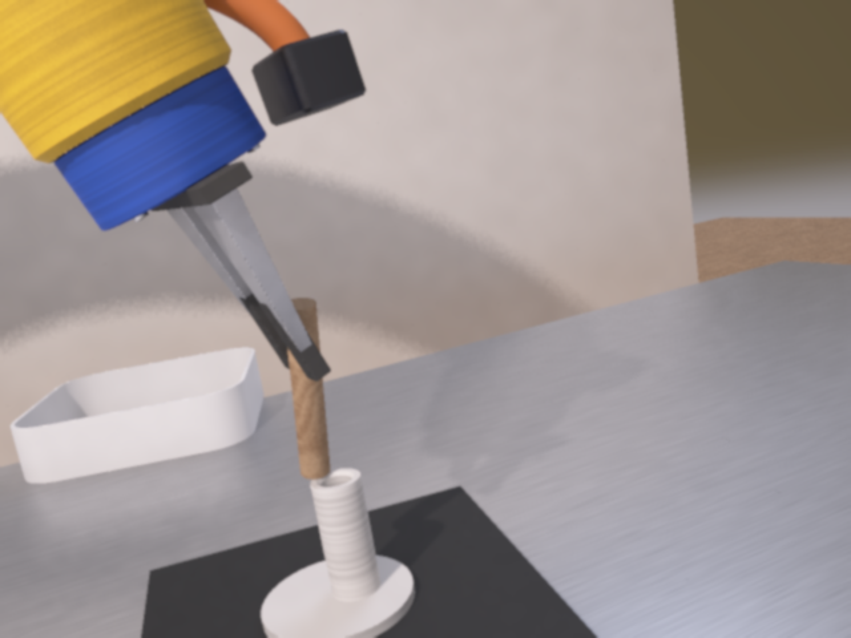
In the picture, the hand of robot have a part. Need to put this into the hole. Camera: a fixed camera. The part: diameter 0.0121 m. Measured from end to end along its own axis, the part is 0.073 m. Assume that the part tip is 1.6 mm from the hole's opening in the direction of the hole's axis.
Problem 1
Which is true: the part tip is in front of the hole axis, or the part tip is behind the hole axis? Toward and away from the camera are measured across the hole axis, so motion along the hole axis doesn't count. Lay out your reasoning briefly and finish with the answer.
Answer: Bottom at (315, 470), hole at (335, 478)
Gap along the axis ≈ 1.6 mm
Pushed straight in, it lands at (316, 474)
Its miss has a component of 8.4 px away from the viewer
Scale that way ≈ 0.92 px/mm
Offset = 8.4 / 0.92 = 9.1 mm
Answer: Behind
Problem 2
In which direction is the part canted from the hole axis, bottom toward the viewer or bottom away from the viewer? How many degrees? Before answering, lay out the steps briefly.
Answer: If it were straight, the part would be seen about 69° from end-on
It's seen about 56° from end-on
Its rear end leans 69 - 56 = 13° toward the viewer, so its bottom points away from the viewer
Answer: Away, 13 degrees
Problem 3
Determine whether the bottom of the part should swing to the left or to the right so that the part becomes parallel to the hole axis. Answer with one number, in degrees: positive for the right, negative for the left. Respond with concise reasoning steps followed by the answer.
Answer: Bottom at (315, 470)
50 mm back along its center line: (304, 359)
If it were straight, that would be at (291, 351)
The difference has a component of 11.6 px to the right
At about 2.64 px/mm, that's 11.6 / 2.64 = 4.4 mm
Its rear end leans asin(4.4 / 50) = 5° that way, so its bottom points to the left
Answer: 5
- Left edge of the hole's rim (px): (319, 482)
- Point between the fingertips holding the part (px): (307, 369)
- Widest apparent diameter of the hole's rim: 32 px
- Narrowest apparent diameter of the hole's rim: 12 px
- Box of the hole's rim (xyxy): [319, 472, 350, 485]
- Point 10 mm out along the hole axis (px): (330, 455)
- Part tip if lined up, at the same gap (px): (334, 475)
